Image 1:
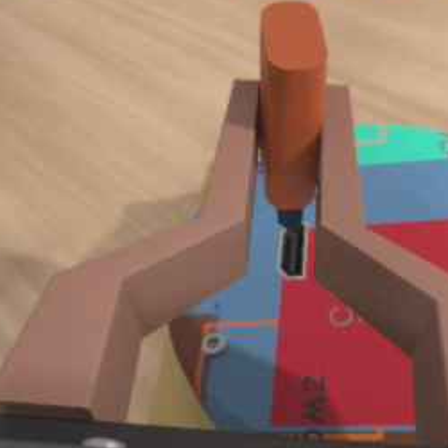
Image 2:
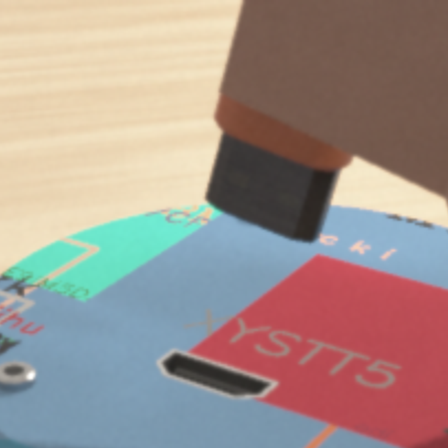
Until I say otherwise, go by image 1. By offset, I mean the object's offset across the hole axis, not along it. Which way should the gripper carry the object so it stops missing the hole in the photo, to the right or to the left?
It should carry it to the left.
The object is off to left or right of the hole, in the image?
Right
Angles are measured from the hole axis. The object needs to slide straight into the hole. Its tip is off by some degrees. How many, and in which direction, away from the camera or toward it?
13 degrees, away from the camera.
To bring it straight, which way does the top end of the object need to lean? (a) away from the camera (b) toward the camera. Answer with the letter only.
a
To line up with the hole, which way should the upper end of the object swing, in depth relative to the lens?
Away from the lens
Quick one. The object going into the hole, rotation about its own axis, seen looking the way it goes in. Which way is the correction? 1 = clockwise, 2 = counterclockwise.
1
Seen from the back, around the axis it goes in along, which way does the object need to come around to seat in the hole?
Clockwise
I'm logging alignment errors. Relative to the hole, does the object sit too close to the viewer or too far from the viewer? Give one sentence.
It sits too close to the viewer.
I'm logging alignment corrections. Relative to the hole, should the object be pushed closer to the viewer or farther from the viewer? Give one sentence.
It should be pushed farther from the viewer.
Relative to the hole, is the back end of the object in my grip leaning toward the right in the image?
Yes
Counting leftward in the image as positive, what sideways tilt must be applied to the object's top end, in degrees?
9°
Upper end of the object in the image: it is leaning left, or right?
right
